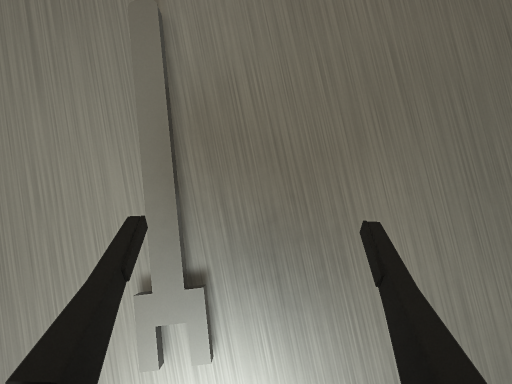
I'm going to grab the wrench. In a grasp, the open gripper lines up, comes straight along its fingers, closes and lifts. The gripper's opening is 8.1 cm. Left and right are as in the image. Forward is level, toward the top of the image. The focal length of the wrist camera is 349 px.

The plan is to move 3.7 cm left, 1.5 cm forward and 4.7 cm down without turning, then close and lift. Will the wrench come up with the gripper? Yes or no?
Yes

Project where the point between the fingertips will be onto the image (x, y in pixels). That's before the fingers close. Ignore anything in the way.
(182, 193)

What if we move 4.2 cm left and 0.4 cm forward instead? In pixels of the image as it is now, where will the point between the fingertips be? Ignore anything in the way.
(142, 214)

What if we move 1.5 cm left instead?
(214, 223)

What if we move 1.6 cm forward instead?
(254, 182)
